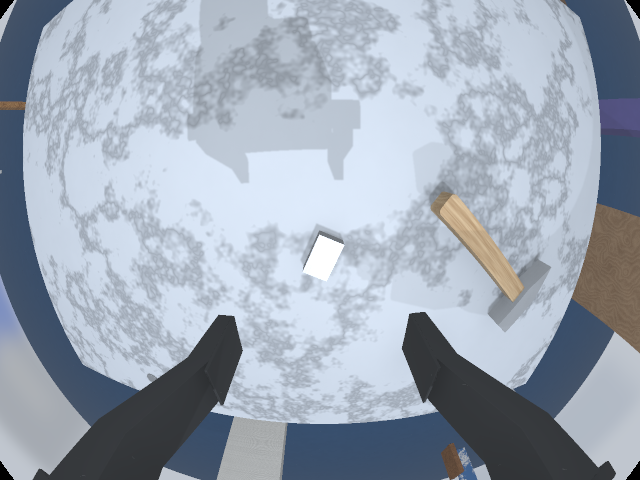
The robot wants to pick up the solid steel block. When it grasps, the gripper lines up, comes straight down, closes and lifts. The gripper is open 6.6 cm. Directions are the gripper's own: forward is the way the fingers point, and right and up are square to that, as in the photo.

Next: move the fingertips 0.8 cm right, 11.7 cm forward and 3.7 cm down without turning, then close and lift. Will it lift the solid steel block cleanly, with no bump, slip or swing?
No.

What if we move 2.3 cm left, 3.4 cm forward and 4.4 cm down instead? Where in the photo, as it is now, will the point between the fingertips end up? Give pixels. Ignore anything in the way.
(283, 354)

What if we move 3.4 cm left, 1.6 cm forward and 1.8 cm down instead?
(251, 341)

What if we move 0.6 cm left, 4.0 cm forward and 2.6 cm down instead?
(311, 326)

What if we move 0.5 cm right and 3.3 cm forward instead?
(331, 293)
